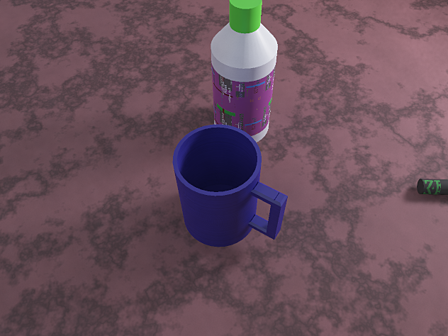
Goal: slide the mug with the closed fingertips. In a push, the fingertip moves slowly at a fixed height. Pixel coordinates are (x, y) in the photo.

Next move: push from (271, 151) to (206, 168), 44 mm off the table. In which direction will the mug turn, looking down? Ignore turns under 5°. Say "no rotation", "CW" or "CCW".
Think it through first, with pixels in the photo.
In the photo, it goes mostly left.
The center of mass is at (224, 195).
The push's line passes above the center of mass.
Pushing left, above the center of mass, turns it counterclockwise.
Answer: CCW
